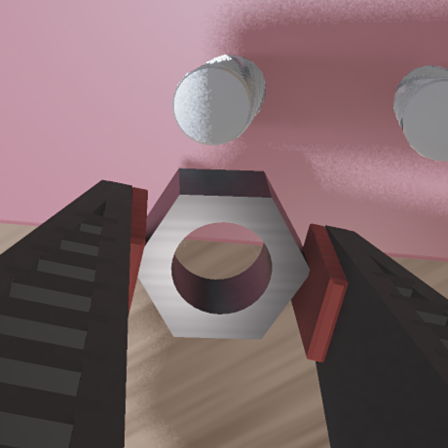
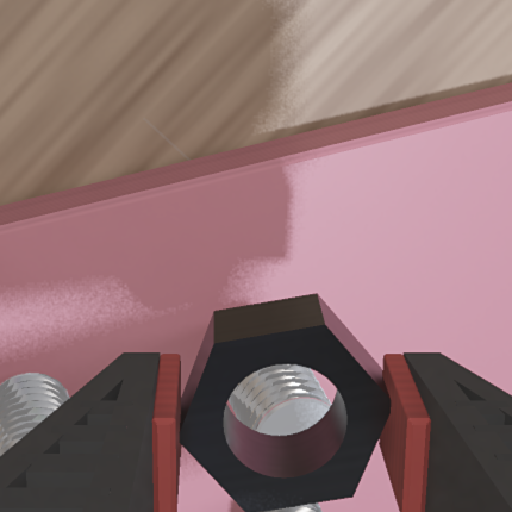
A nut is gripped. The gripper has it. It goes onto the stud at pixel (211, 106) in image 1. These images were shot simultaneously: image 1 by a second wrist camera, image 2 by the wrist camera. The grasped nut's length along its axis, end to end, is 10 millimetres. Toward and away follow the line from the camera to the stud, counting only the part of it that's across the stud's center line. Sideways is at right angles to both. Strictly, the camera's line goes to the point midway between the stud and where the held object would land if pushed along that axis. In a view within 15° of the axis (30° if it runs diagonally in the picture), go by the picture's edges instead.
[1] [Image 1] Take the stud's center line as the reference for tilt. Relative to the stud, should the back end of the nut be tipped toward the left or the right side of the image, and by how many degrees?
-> Toward the left side, 10.4 degrees

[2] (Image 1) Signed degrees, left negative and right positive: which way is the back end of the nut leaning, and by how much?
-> +10.4°

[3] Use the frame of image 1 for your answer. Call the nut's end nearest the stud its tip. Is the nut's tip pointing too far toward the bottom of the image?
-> No

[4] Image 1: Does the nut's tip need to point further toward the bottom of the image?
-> Yes

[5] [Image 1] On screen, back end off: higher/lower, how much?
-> Lower, 8.4°

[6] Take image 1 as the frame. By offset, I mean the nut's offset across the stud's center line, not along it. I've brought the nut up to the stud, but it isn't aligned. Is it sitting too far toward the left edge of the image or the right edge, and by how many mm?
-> The right edge, 2.6 mm

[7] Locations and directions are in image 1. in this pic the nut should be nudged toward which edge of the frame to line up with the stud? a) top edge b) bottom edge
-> a

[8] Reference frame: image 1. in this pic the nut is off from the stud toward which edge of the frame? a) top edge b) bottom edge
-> b
